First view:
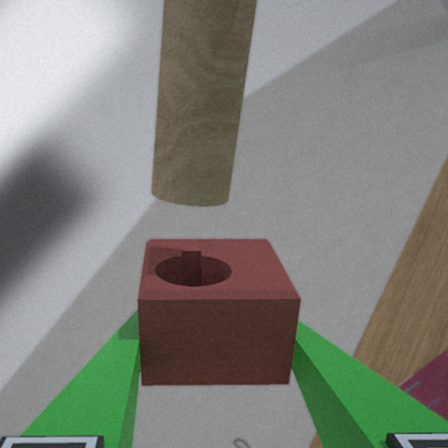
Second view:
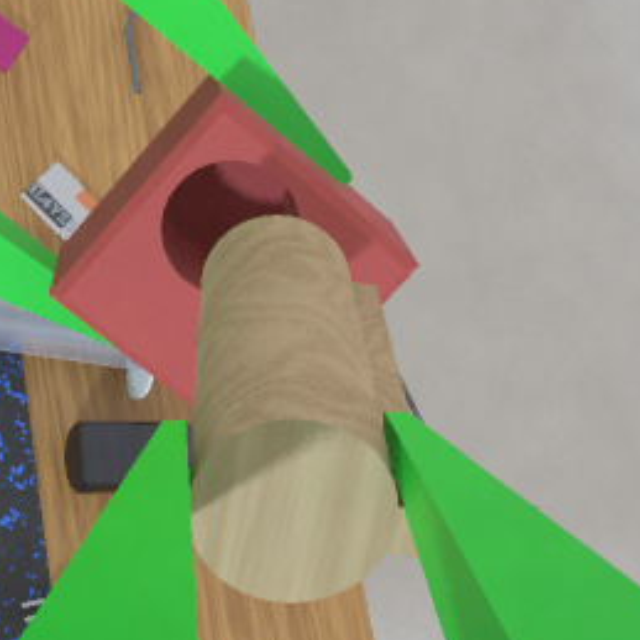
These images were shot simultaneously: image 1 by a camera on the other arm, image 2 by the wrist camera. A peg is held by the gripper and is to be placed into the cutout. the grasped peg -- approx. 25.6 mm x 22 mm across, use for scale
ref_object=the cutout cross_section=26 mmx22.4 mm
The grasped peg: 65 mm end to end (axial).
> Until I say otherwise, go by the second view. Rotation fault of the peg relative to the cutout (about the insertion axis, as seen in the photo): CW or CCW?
CCW
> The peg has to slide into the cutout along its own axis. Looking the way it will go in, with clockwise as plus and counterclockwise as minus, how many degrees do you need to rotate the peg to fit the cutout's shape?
+30°
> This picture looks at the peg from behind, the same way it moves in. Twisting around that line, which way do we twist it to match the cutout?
Clockwise.
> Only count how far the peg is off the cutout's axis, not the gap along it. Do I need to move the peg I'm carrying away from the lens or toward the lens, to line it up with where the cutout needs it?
I need to move it toward the lens.
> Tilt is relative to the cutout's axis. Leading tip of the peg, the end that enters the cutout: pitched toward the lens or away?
Toward the lens
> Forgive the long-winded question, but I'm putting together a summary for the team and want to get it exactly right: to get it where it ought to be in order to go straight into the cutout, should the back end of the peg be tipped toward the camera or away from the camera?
Toward
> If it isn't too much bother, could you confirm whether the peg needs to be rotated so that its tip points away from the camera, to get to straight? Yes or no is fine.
Yes
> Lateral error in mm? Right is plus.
5 mm
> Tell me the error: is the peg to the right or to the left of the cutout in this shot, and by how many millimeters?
To the right, 5 millimeters
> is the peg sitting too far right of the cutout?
yes
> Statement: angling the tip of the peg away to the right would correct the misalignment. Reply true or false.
false
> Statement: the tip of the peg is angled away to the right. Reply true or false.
true
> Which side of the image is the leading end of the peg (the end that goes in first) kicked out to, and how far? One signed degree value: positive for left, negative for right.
-4°
